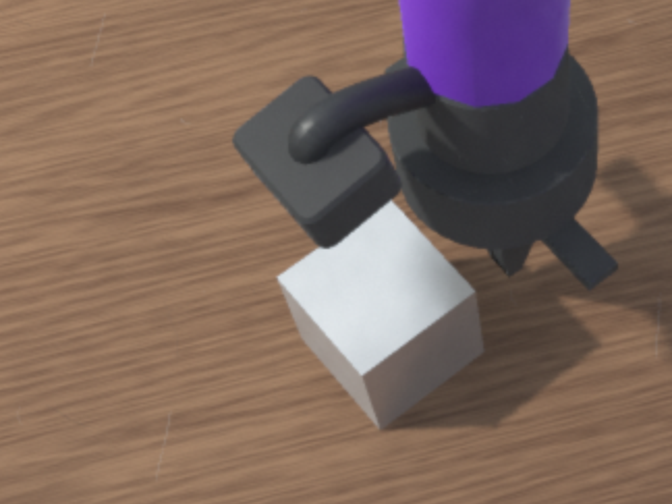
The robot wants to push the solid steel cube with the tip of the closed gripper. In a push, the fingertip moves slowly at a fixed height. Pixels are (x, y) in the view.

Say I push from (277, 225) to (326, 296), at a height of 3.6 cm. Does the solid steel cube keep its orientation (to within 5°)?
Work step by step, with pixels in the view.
In the view, it goes mostly down.
The center of mass is at (384, 316). Projected to the push's height, it's at (382, 307).
The push's line passes left of the center of mass.
Pushing down, left of the center of mass, turns it counterclockwise.
Answer: No.
